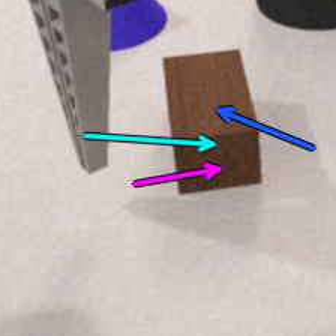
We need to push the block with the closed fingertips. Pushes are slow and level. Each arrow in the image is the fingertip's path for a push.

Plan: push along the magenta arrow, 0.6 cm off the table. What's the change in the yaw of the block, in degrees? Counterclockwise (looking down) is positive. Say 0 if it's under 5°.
31
